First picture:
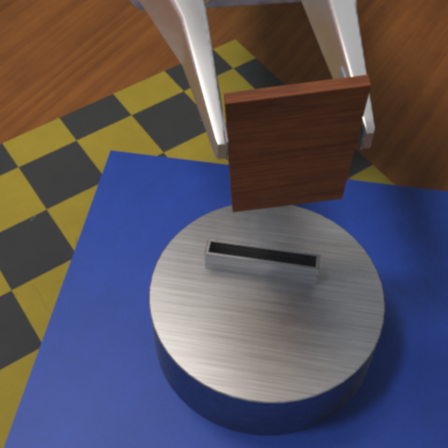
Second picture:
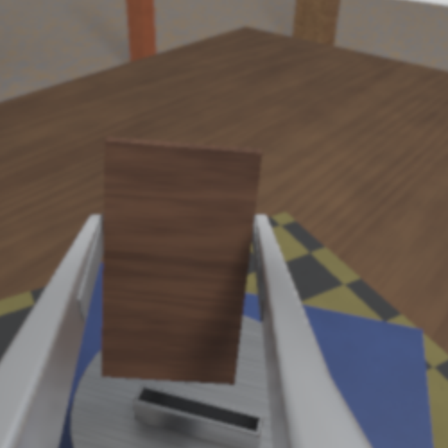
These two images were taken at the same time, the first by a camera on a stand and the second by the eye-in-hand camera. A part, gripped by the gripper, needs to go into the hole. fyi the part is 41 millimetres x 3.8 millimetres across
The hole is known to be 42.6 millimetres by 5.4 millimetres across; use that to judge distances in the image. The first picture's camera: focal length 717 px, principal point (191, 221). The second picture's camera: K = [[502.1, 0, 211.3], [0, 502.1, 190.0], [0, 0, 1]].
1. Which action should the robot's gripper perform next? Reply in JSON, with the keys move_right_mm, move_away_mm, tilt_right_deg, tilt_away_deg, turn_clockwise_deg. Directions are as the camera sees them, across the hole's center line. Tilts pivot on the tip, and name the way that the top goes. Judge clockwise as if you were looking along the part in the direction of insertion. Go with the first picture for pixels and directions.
{"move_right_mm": -7.3, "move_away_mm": -7.9, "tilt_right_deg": 1, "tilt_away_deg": 14, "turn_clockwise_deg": 16}
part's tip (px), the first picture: (286, 201)
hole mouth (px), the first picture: (262, 254)
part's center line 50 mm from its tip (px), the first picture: (292, 132)
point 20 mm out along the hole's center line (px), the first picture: (264, 223)
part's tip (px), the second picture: (168, 377)
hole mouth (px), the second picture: (197, 408)
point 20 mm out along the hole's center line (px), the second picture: (197, 370)
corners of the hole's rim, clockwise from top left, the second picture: (143, 387), (259, 417), (256, 432), (137, 399)
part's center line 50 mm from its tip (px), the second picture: (178, 228)
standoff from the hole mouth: 24.5 mm
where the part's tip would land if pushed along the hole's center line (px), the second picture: (170, 424)
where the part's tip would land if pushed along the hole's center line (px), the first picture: (282, 239)

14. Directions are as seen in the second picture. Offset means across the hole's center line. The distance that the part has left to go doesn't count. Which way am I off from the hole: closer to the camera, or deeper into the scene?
Closer to the camera.

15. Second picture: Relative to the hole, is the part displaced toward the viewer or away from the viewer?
Toward the viewer
